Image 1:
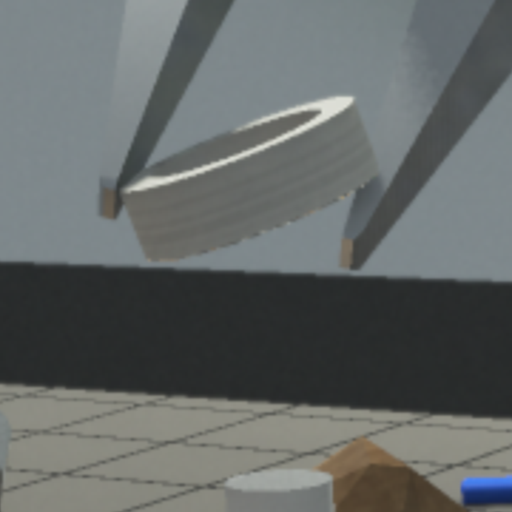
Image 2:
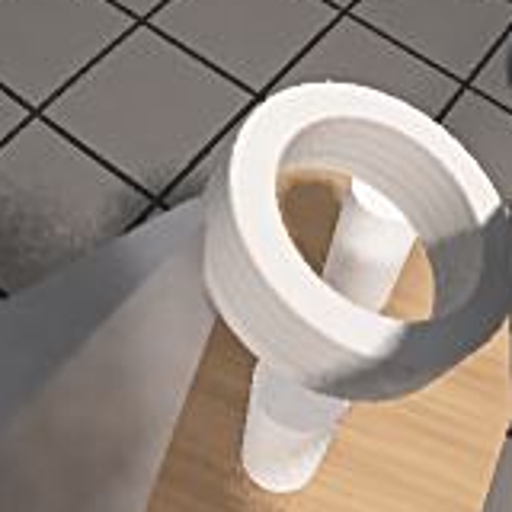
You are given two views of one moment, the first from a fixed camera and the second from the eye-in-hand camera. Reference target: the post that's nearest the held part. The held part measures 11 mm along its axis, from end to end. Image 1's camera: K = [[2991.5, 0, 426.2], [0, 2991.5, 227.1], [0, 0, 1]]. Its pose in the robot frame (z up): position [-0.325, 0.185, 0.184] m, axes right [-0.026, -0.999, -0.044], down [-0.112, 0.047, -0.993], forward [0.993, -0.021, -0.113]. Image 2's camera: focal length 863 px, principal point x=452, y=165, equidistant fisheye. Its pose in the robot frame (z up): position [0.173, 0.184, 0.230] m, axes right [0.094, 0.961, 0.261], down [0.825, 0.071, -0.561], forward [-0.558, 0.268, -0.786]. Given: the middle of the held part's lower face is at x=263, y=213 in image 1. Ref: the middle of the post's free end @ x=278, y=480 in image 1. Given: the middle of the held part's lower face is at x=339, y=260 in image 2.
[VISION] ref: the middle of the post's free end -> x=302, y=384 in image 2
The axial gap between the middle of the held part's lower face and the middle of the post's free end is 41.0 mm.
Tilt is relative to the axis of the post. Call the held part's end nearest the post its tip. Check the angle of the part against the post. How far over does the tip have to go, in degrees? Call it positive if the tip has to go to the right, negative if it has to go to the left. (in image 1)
-18°
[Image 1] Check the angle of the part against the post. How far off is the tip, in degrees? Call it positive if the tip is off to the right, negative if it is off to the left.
+18°
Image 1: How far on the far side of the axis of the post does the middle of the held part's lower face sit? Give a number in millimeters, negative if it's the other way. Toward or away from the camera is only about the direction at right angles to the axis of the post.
-1.4
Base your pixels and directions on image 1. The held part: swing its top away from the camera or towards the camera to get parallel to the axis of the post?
away
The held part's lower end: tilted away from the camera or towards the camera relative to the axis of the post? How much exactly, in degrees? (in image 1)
away, 3°
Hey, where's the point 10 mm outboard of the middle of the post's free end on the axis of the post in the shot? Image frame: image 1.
x=275, y=415
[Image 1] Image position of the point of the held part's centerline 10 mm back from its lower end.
x=239, y=152
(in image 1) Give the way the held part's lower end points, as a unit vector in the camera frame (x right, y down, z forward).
[0.35, 0.92, 0.17]
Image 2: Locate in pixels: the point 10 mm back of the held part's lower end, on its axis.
x=378, y=219
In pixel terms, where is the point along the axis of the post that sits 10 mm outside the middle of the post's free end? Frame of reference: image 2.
x=309, y=362
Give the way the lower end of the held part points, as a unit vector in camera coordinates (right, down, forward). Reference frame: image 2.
[-0.54, 0.55, 0.63]
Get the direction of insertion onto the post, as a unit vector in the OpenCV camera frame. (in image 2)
[-0.26, 0.56, 0.79]
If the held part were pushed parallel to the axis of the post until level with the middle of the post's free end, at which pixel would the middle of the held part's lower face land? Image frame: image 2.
x=303, y=376
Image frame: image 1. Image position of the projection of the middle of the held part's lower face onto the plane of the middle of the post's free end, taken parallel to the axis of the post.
x=277, y=482
